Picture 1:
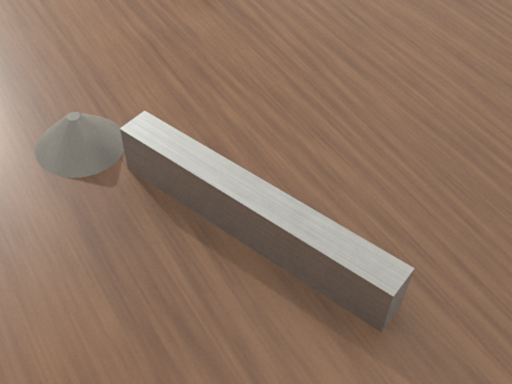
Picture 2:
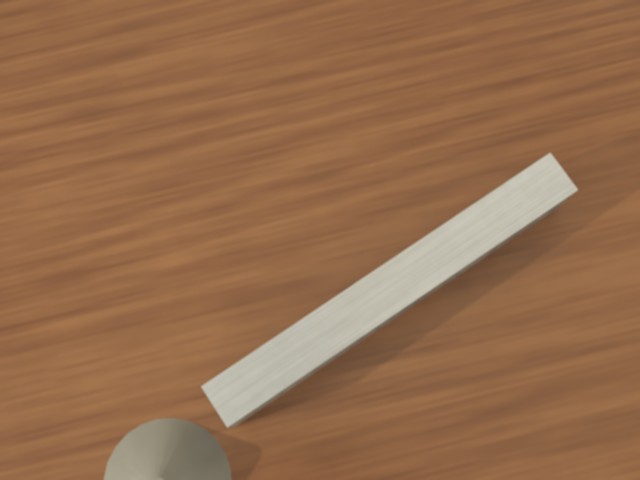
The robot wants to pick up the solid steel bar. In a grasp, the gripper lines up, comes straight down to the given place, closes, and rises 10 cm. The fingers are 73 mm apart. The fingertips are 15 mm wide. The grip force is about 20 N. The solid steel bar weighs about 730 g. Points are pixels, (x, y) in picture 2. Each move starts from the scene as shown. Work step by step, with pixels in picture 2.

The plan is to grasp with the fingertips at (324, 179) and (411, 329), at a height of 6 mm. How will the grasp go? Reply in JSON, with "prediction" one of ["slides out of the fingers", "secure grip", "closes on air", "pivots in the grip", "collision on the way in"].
Way in: clear.
The fingers overlap it by 25 mm from their tips.
Width at the pads: 18 mm
Once gripped, the pads press on it head-on.
Weight: about 730 g
Center of mass: (390, 291), 1 mm horizontally from the middle of where it's gripped
The pads can hold that.
Answer: {"prediction": "secure grip"}

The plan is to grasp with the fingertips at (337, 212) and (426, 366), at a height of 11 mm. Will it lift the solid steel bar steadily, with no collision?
Way in: clear.
The fingers overlap it by 20 mm from their tips.
Width at the pads: 19 mm
Once gripped, the pads press on it head-on.
Weight: about 730 g
Center of mass: (390, 291), 2 mm horizontally from the middle of where it's gripped
The pads can hold that.
Answer: Yes

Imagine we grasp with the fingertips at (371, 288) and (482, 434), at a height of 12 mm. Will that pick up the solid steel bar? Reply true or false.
Way in: a finger hits the solid steel bar at (358, 292).
Answer: false

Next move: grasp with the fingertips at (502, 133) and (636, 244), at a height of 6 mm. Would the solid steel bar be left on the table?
Way in: clear.
The fingers overlap it by 25 mm from their tips.
They meet a corner or a slope.
That's too steep for friction to hold.
Answer: Yes.

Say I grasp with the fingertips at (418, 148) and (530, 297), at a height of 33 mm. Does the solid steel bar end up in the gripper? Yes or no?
Way in: clear.
Between the pads: nothing. They close 2 mm short of it.
Answer: No

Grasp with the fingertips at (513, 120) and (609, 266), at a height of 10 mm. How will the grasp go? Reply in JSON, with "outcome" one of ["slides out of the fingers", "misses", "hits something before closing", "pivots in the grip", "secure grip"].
Way in: clear.
The fingers overlap it by 21 mm from their tips.
Width at the pads: 18 mm
Once gripped, the pads press on it head-on.
Weight: about 730 g
Center of mass: (390, 291), 81 mm horizontally from the middle of where it's gripped
That's more twist than the pads can resist.
Answer: {"outcome": "pivots in the grip"}

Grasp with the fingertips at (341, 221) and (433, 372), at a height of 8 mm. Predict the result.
Way in: clear.
The fingers overlap it by 23 mm from their tips.
Width at the pads: 19 mm
Once gripped, the pads press on it head-on.
Weight: about 730 g
Center of mass: (390, 291), 1 mm horizontally from the middle of where it's gripped
The pads can hold that.
Answer: It's held firmly, and lifts cleanly.

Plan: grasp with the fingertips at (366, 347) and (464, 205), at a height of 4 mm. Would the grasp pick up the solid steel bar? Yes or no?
Way in: a finger hits the solid steel bar at (355, 332).
Answer: No
